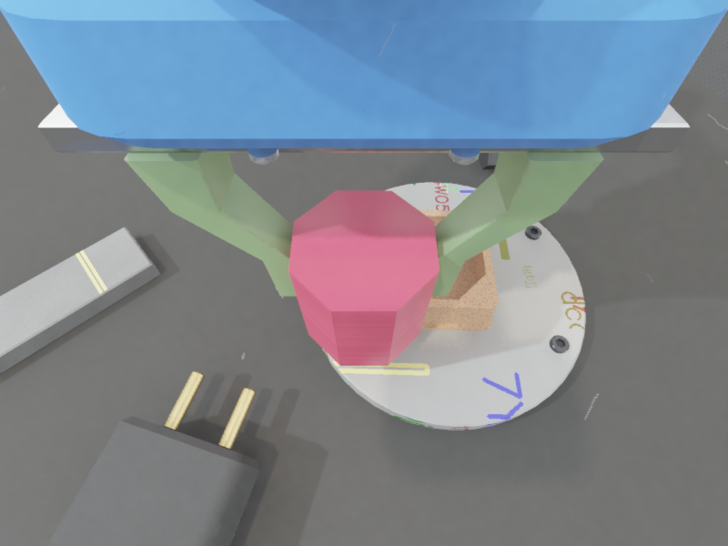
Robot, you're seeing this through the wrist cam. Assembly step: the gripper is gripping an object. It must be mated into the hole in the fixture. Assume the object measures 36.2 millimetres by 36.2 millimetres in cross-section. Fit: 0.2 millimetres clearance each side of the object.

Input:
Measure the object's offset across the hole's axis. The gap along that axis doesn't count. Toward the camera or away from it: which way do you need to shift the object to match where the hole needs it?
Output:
Away
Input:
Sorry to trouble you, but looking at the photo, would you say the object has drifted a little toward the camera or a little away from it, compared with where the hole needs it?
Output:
toward
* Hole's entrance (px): x=433, y=254
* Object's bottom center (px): x=363, y=313
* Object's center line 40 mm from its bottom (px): x=363, y=246
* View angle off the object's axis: 25°
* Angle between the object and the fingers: 8°
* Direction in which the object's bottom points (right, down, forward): [0.00, 0.51, 0.86]
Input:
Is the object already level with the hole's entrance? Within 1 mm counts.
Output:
Yes
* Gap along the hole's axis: 0.2 mm
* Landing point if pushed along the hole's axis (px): x=363, y=313
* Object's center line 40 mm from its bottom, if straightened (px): x=363, y=246
